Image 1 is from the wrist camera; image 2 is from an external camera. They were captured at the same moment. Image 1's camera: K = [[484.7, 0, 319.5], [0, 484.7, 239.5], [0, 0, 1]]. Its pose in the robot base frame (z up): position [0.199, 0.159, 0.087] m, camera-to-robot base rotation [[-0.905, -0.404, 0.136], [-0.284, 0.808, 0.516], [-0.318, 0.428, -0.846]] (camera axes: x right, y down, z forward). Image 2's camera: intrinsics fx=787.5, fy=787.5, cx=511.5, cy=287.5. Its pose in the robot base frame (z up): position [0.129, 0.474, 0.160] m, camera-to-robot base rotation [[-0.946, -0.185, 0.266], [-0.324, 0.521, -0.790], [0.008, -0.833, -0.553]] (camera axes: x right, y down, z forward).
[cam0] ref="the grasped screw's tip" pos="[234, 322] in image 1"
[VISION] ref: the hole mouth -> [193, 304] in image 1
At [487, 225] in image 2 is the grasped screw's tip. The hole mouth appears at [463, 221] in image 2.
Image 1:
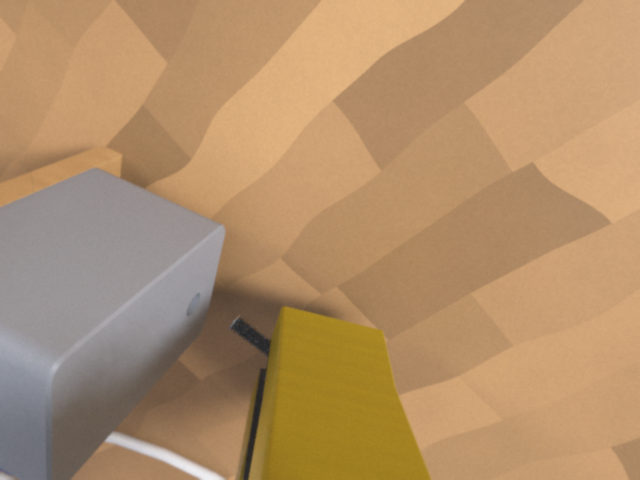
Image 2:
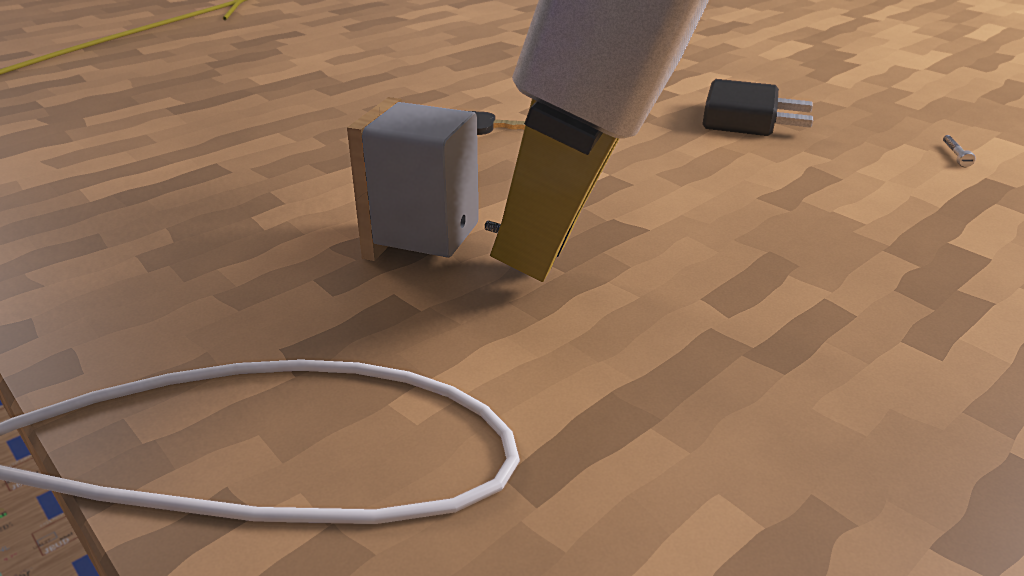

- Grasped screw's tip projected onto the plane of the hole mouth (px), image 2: [463, 221]
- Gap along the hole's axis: 9.5 mm

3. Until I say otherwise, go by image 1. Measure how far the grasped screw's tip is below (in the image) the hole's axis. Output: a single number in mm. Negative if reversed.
-0.4

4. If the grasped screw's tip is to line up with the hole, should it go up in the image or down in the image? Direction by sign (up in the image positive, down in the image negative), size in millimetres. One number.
-0.4
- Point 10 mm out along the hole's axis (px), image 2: [487, 225]
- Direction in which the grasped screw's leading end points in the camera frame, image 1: [-0.80, -0.60, 0.03]
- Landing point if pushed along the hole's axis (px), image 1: [194, 302]
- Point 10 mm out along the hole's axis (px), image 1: [235, 324]

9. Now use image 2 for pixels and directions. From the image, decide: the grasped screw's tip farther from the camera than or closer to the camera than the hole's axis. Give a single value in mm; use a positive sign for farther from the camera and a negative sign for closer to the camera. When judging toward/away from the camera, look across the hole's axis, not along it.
0.5

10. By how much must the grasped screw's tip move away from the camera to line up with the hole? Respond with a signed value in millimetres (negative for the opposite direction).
-0.5
